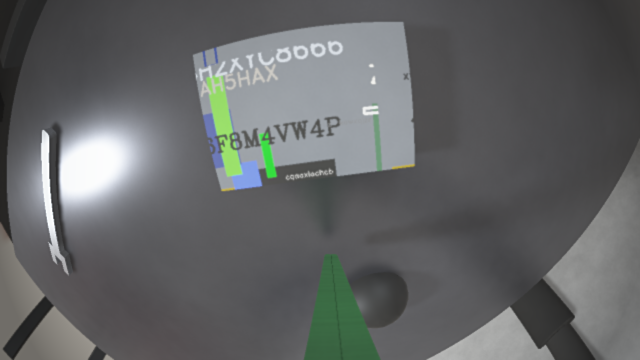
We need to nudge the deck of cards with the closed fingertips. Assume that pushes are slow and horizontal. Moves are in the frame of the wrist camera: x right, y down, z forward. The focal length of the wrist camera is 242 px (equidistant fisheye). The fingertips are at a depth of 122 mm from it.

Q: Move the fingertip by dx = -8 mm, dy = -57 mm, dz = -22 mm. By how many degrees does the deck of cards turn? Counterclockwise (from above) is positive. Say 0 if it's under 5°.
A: 0

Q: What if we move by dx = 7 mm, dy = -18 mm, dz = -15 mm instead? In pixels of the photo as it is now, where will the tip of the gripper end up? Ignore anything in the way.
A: [347, 230]

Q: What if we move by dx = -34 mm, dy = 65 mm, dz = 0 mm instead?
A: [273, 351]
